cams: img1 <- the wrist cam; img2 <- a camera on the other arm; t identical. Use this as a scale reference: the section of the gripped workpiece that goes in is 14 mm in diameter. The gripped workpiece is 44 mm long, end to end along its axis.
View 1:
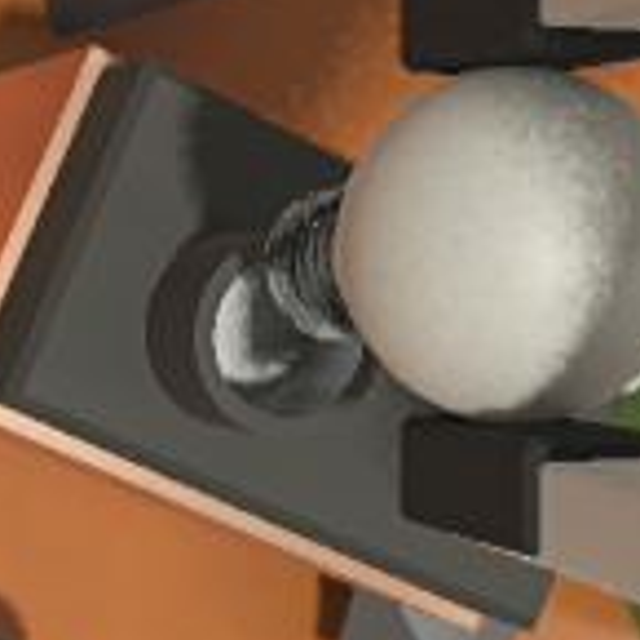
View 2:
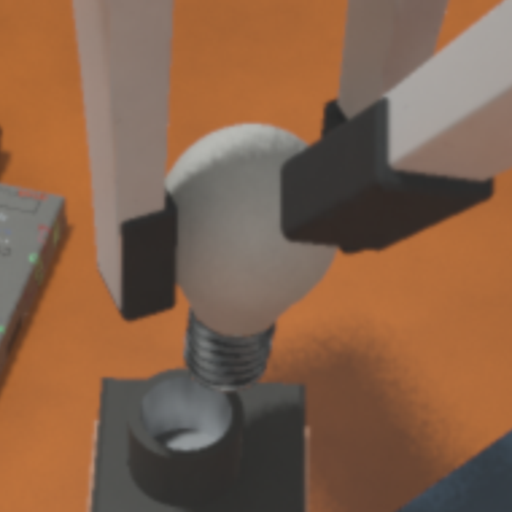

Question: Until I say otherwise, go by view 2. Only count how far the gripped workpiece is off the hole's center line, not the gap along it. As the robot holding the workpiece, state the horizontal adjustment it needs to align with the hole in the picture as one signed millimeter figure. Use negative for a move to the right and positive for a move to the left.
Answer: +6 mm
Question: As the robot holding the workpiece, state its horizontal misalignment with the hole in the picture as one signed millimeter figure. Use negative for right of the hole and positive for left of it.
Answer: -6 mm
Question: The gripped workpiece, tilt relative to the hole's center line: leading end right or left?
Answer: left
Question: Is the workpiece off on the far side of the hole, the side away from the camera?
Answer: Yes
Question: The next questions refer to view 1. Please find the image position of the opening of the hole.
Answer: [289, 336]
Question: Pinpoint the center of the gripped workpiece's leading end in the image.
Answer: [331, 265]
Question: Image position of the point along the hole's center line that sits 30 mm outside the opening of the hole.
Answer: [442, 353]
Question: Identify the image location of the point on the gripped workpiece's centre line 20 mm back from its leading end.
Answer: [444, 252]
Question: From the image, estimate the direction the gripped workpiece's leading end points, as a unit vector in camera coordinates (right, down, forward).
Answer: [-0.38, 0.06, 0.92]
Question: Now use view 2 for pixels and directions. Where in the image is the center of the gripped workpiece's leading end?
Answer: [225, 360]
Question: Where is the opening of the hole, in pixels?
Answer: [185, 412]
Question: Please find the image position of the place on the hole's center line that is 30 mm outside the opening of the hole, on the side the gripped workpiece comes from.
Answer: [189, 285]
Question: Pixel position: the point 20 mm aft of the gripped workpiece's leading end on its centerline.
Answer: [239, 273]
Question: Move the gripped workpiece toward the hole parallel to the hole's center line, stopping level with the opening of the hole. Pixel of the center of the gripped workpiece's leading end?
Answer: [222, 399]
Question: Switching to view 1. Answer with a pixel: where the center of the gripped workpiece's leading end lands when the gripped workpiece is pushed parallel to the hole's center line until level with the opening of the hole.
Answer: [287, 264]
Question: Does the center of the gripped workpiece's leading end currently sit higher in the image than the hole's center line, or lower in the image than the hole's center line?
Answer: higher
